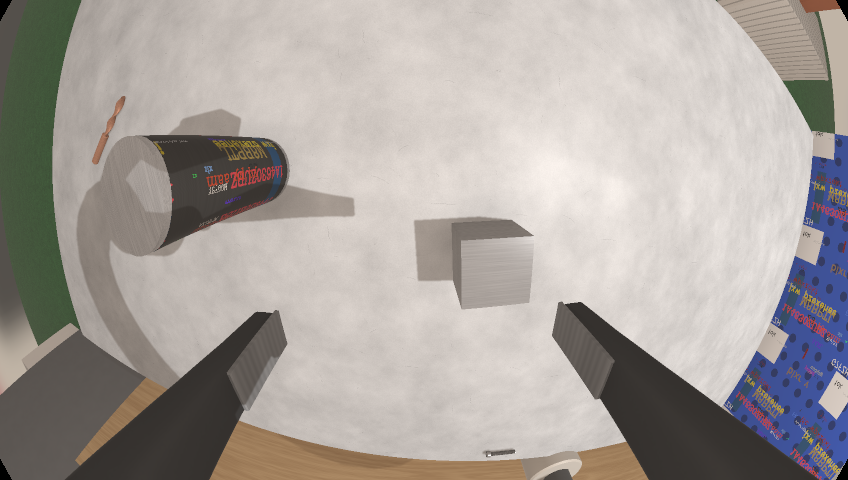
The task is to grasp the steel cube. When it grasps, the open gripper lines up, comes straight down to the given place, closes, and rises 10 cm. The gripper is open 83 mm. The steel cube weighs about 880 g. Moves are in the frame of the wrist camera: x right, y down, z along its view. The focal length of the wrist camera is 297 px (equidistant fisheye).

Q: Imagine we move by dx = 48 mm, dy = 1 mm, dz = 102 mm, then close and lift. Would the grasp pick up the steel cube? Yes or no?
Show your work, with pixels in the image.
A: Open fingertips: [432, 284] and [555, 277]
Their height above the table: 54 mm
Way in: clear.
Between the pads: nothing. They close 5 mm short of it.
Answer: No
